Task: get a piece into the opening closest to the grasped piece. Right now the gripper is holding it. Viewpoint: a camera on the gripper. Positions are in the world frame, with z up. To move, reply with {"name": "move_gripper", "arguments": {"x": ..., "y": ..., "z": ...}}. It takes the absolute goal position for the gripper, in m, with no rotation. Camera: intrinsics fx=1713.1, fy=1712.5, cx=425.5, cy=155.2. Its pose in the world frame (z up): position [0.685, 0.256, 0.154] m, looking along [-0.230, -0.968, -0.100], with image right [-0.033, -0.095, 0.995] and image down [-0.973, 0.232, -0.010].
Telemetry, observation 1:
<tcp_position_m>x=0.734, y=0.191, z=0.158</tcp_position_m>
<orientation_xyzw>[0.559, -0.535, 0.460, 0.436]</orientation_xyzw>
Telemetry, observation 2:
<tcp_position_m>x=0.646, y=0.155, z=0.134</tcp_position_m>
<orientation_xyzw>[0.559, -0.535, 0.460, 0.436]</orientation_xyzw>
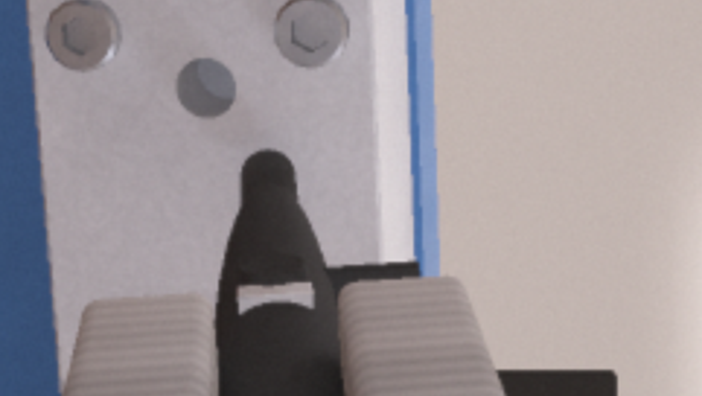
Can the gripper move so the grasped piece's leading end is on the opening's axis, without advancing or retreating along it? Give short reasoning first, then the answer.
Now at x=0.646, y=0.155, z=0.134
Move by x=0.008, y=0.000, z=-0.006
x: 0.646 + 0.008 = 0.654
y: 0.155 + 0.000 = 0.155
z: 0.134 - 0.006 = 0.128
=> {"name": "move_gripper", "arguments": {"x": 0.654, "y": 0.155, "z": 0.128}}
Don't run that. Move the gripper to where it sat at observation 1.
{"name": "move_gripper", "arguments": {"x": 0.734, "y": 0.191, "z": 0.158}}
